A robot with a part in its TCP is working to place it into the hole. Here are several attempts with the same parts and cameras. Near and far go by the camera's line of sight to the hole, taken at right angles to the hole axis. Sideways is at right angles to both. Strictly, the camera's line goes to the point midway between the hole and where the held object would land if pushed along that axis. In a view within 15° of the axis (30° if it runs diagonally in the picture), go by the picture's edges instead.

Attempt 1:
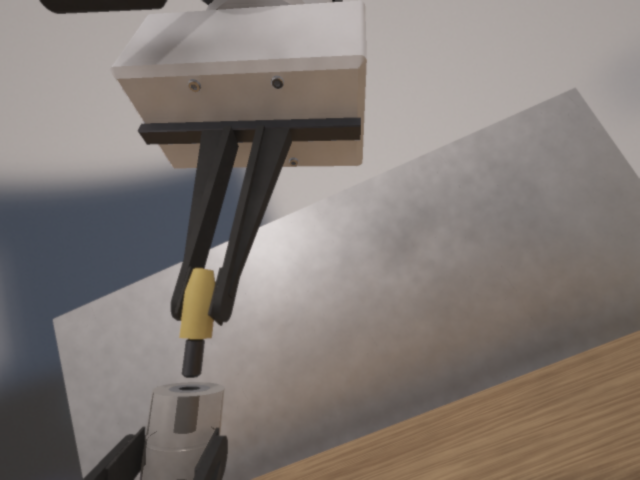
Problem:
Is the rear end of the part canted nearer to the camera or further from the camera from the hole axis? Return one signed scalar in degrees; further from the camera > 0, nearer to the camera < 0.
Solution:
0
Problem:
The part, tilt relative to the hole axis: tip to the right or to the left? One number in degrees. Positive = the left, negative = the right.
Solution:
0
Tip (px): (191, 376)
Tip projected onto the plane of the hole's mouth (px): (189, 388)

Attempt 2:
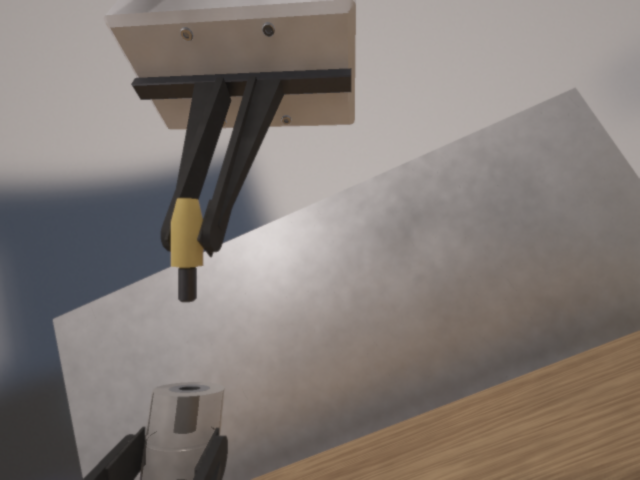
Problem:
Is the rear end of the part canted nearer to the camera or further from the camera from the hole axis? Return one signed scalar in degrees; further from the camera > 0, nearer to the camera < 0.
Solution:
-13
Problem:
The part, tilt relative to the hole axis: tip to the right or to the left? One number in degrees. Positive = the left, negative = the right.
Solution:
-6
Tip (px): (187, 301)
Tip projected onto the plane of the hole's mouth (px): (176, 387)
